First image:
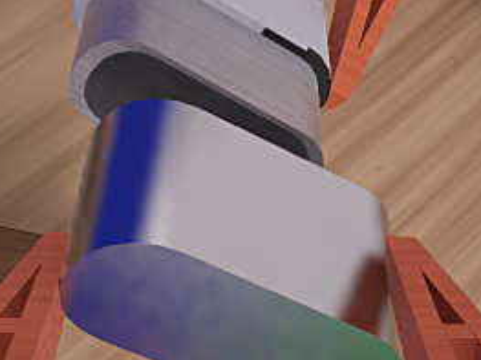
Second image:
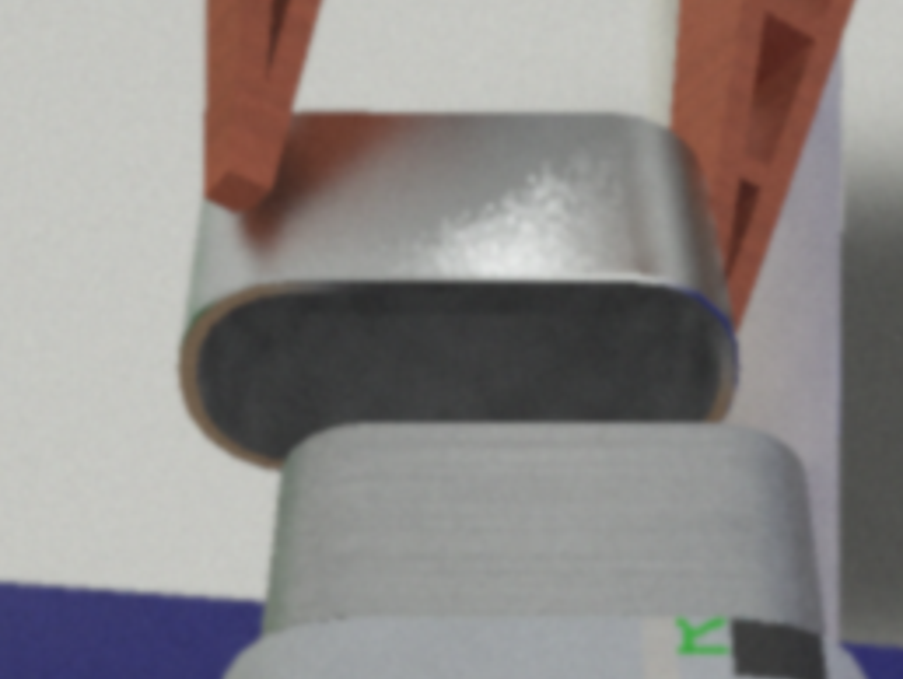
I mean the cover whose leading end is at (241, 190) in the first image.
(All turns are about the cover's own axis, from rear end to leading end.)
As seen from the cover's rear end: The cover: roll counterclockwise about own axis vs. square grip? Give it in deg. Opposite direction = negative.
-31

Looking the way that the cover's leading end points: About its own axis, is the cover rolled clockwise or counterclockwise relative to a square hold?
Clockwise

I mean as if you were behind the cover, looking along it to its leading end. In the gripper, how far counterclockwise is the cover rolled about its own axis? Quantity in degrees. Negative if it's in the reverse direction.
-31

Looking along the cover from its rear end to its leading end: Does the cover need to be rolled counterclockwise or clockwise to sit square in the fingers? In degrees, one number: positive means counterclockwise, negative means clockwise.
31
